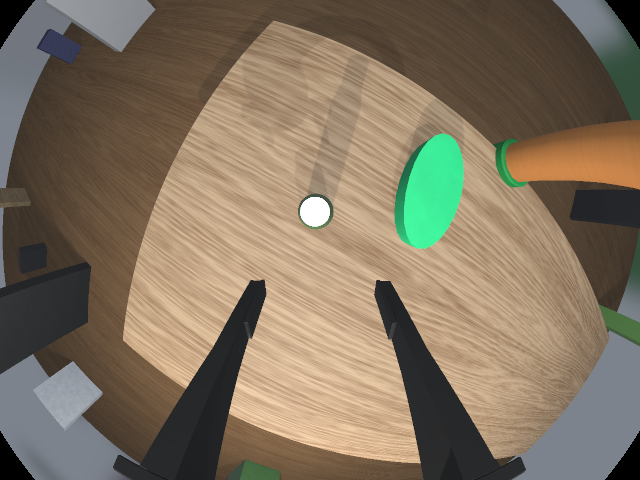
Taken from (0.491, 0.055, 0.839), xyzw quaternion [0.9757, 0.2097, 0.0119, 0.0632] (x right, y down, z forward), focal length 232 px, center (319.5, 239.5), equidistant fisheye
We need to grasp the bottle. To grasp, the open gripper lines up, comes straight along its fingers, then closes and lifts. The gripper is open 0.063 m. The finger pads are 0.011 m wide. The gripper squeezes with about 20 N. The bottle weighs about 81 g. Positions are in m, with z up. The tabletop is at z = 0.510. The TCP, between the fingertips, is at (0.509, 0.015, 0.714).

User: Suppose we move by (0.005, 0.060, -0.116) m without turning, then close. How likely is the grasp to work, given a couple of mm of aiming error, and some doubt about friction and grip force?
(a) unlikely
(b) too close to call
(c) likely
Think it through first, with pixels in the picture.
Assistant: Open fingertips: (318, 201) and (378, 202)
Their height above the table: 0.088 m
Way in: a finger hits the bottle at (316, 212).
Answer: a

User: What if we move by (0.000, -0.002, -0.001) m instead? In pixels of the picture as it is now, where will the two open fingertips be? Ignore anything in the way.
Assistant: (264, 289) and (373, 290)

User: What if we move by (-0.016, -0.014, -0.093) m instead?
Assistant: (267, 261) and (331, 262)

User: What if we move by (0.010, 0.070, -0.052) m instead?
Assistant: (329, 189) and (407, 191)

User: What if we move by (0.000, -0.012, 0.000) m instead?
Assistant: (258, 304) and (365, 305)

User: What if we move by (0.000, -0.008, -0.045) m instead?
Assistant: (275, 277) and (357, 278)

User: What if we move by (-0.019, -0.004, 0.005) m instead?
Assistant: (231, 281) and (342, 283)

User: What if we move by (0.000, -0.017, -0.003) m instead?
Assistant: (258, 308) and (361, 309)

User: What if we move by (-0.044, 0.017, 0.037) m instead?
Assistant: (173, 236) and (315, 236)
